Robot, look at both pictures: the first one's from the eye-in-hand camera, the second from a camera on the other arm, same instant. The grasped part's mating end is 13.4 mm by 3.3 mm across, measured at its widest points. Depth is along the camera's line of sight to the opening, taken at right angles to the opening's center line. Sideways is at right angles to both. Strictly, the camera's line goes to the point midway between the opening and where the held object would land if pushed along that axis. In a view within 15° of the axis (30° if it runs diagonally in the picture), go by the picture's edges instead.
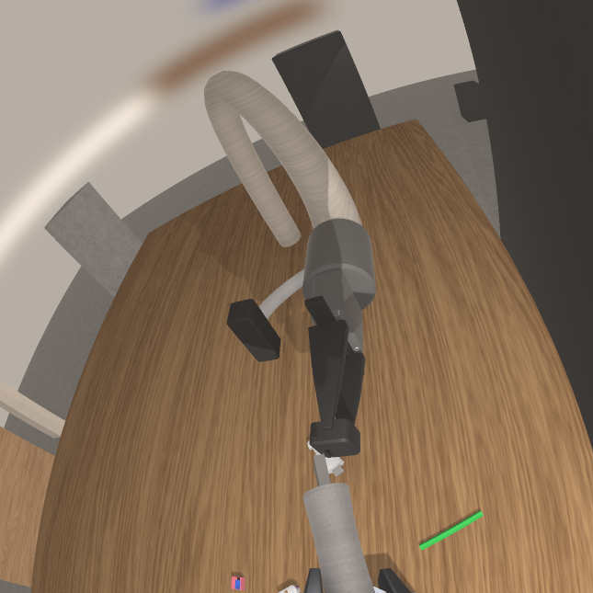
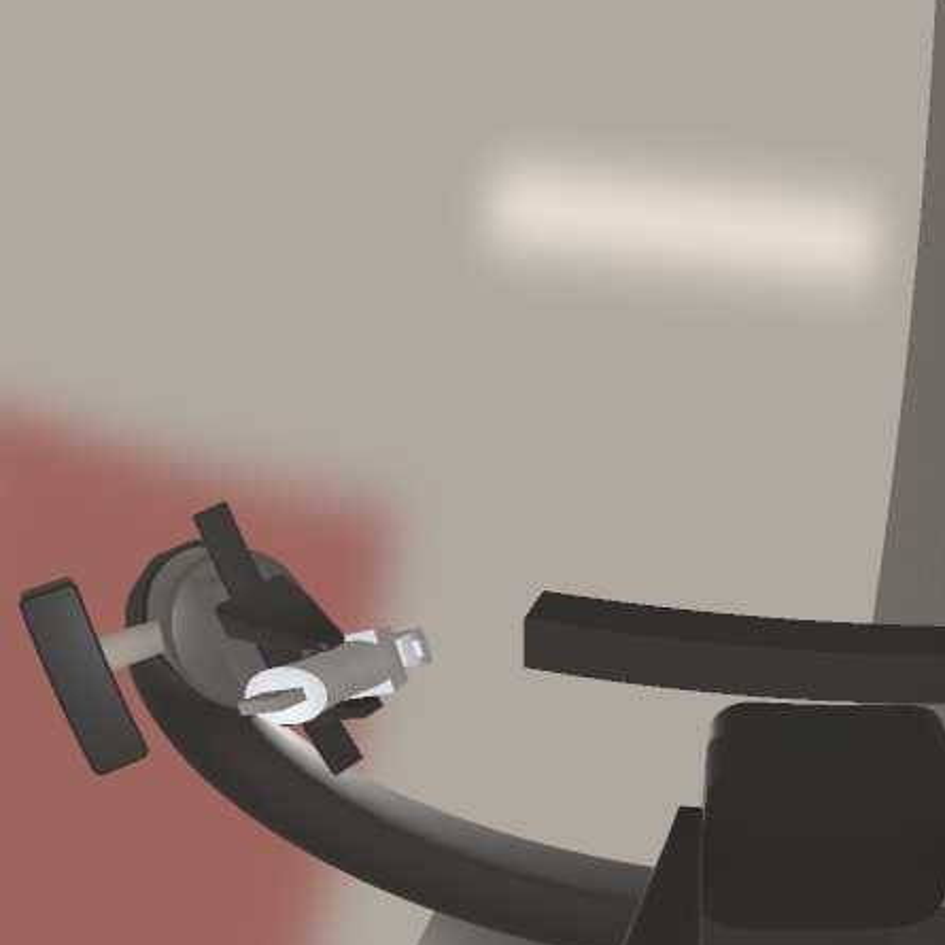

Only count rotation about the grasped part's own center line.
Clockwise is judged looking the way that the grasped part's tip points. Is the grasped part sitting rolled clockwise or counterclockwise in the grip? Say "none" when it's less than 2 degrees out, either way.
counterclockwise
